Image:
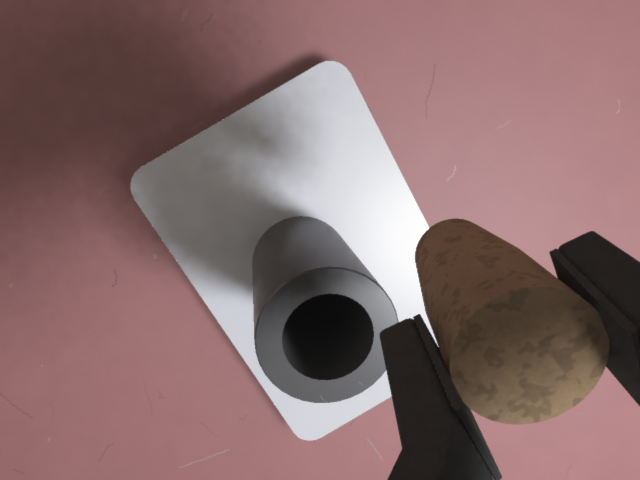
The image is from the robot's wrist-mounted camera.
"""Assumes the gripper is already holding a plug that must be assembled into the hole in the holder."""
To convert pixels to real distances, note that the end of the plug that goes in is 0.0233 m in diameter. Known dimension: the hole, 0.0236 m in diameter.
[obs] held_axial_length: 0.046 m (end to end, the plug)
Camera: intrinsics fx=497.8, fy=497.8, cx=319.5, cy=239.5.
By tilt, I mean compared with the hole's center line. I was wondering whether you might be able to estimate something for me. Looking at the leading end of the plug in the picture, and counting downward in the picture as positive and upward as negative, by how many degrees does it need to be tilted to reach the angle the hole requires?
+6°
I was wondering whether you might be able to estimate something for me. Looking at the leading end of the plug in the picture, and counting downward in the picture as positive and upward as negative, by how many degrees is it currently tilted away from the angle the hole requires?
-6°
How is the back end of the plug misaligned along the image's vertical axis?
Tilted down
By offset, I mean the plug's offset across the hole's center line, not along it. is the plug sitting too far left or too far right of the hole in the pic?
too far right
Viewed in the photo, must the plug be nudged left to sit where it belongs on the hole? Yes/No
Yes
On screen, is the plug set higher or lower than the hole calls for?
higher
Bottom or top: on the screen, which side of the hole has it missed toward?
top
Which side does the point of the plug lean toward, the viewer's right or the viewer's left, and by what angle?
The viewer's right, 7°
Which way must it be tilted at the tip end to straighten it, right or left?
left
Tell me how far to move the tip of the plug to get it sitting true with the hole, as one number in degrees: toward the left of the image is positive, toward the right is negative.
7°
